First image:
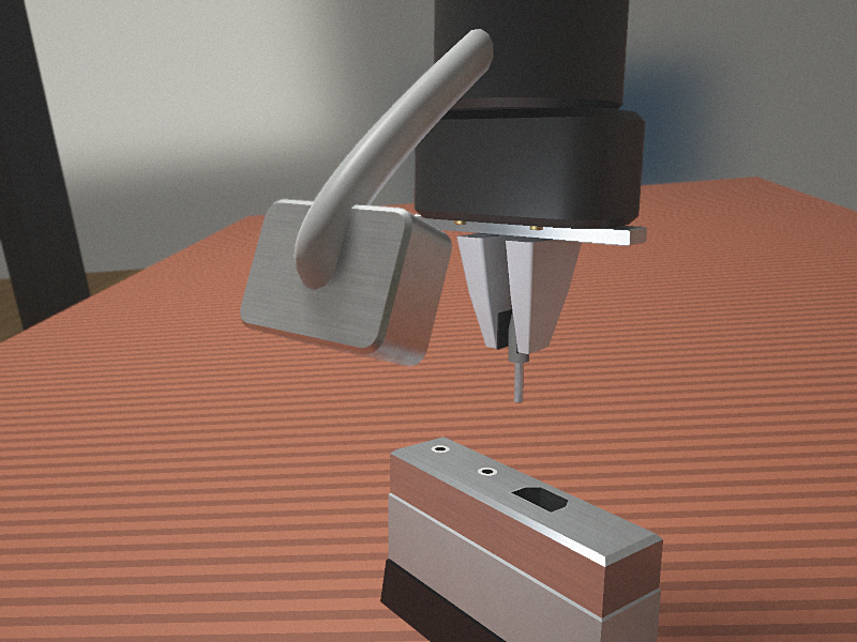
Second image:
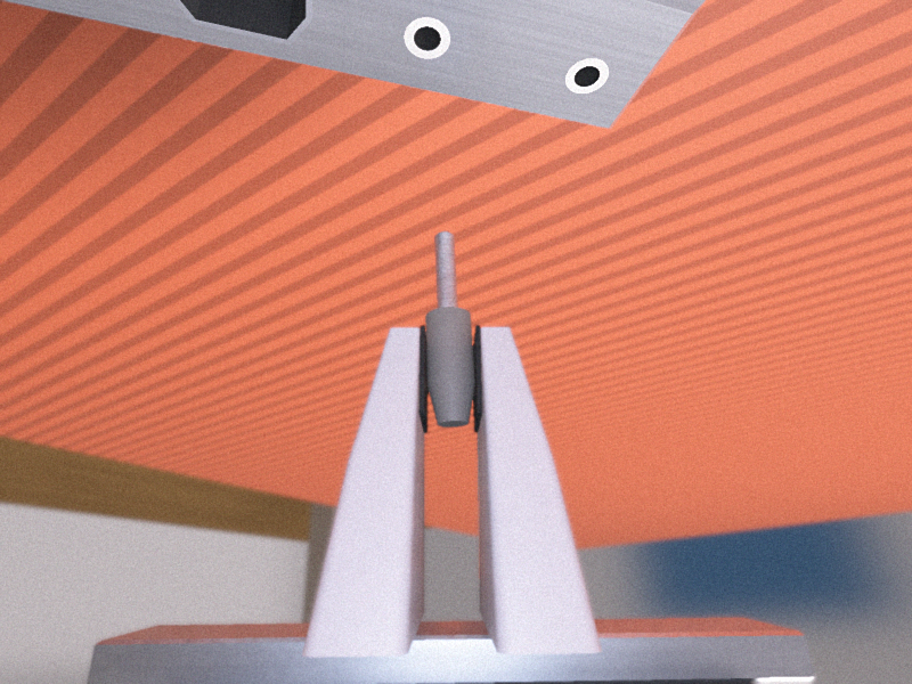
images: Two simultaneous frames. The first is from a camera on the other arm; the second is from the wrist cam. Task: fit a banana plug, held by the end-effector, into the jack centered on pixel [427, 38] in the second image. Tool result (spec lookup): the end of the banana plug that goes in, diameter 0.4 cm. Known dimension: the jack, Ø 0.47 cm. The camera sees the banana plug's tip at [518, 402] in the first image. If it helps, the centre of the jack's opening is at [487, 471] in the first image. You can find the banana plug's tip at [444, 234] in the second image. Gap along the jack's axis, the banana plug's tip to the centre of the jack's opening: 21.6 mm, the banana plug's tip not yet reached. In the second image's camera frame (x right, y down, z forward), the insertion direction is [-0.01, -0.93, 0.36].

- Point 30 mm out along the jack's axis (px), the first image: [489, 399]
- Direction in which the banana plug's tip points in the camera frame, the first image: [0.02, 0.98, 0.19]
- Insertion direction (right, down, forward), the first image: [-0.01, 0.98, 0.21]
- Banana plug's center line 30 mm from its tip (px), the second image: [450, 377]
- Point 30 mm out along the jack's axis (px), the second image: [425, 184]
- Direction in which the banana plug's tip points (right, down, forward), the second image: [-0.05, -0.93, 0.36]
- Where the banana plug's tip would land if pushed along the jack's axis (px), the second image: [443, 149]
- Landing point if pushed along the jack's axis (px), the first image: [516, 450]

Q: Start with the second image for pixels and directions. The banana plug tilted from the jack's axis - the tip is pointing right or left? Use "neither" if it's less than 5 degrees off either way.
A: neither

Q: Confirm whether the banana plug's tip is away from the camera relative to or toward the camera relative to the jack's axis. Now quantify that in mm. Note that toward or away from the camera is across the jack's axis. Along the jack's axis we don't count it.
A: Away, 26.5 mm

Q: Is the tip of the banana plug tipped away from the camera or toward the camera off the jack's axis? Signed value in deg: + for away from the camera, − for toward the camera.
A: 0.0

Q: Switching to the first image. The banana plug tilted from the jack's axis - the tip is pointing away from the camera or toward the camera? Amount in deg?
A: Toward, 1.1 degrees
